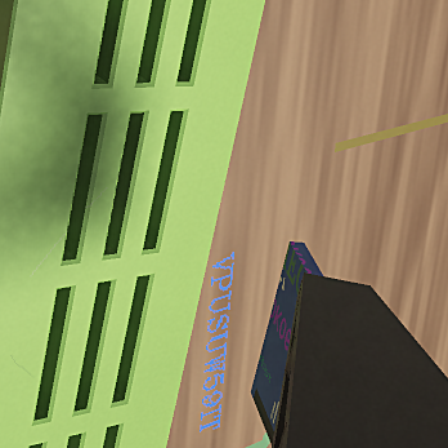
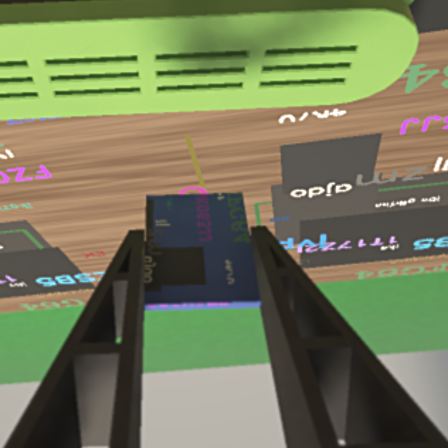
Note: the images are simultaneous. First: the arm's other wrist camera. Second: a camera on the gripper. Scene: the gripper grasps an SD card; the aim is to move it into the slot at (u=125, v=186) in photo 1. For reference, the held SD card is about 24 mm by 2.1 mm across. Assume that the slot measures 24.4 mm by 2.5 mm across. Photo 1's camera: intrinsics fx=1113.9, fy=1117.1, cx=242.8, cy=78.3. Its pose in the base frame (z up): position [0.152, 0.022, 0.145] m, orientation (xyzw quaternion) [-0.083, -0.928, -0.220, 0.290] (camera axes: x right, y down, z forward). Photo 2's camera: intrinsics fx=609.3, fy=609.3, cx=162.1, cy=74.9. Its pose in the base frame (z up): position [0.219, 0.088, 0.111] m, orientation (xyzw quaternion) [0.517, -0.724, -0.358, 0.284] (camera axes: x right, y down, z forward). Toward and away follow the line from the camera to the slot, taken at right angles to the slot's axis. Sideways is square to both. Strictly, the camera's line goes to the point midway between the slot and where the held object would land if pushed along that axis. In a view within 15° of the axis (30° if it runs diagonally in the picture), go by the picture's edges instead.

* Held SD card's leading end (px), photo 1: (276, 318)
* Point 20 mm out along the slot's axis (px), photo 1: (194, 247)
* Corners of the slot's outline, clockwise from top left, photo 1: (132, 114), (146, 113), (118, 255), (105, 257)
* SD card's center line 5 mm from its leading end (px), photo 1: (286, 339)
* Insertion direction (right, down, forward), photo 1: [-0.57, -0.36, 0.73]
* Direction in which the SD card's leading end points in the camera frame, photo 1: [-0.24, -0.36, 0.90]
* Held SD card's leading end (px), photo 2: (194, 196)
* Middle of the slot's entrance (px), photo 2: (201, 72)
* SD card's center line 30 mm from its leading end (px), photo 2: (201, 298)
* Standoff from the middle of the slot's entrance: 34 mm
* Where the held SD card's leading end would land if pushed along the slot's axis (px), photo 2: (185, 84)
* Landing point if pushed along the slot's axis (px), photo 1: (149, 207)
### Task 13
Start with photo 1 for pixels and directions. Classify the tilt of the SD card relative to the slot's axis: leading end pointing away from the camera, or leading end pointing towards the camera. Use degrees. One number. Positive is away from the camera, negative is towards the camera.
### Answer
16.7
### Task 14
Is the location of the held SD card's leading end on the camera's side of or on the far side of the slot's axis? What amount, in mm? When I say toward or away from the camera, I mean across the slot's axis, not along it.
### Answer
Far side, 7 mm
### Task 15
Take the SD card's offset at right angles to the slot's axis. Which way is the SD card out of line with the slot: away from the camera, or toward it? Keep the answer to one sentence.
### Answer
It is out of line away from the camera.
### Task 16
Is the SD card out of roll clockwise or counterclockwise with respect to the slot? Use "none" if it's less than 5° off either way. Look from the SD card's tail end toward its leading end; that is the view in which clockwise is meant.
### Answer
none
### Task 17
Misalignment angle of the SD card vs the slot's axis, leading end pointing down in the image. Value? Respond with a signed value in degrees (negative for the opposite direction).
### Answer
-14.0
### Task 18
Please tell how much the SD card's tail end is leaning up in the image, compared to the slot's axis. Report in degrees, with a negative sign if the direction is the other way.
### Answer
-14.0
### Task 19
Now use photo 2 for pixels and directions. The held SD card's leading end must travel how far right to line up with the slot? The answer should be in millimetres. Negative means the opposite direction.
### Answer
5
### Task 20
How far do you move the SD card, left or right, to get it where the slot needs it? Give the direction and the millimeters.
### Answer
5 mm right
